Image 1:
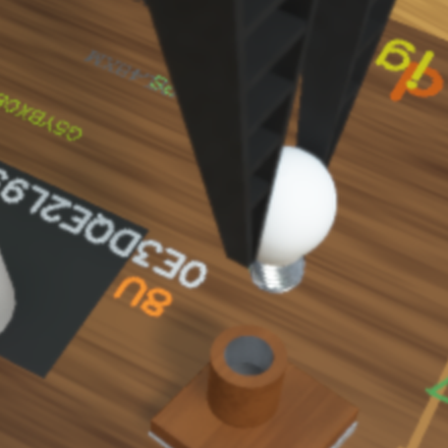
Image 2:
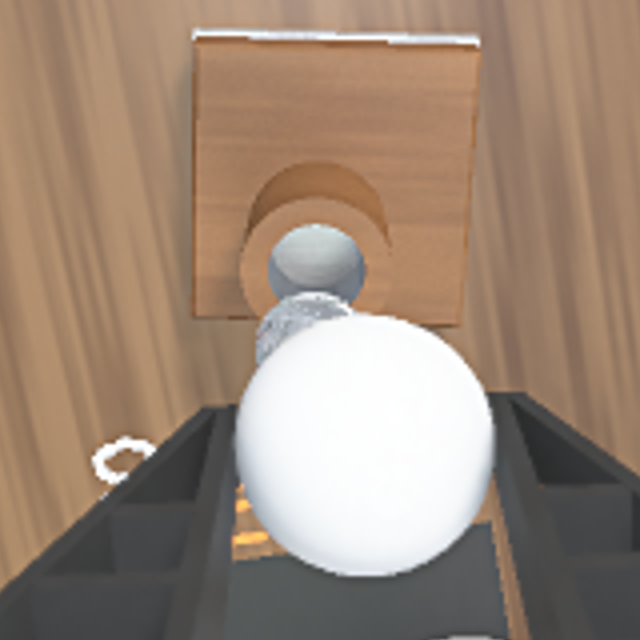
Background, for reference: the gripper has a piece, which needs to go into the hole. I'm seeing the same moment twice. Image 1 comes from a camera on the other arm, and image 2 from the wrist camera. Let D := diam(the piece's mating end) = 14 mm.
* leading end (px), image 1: [276, 271]
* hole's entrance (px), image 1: [248, 355]
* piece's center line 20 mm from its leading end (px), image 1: [277, 228]
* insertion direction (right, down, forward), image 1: [0.02, 0.53, 0.85]
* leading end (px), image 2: [310, 344]
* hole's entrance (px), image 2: [316, 271]
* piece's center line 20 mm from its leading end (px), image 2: [343, 407]
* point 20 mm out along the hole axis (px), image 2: [315, 318]
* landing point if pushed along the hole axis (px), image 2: [313, 244]
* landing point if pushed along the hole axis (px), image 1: [261, 362]
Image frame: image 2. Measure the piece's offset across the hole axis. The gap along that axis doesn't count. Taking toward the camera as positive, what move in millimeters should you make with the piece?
-4.2 mm
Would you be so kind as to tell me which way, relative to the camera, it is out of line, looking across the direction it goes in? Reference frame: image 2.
Toward the camera
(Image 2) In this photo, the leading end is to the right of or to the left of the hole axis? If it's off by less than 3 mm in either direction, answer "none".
none
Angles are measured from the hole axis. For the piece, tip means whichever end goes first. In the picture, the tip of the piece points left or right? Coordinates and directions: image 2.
left
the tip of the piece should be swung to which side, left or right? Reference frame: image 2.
right
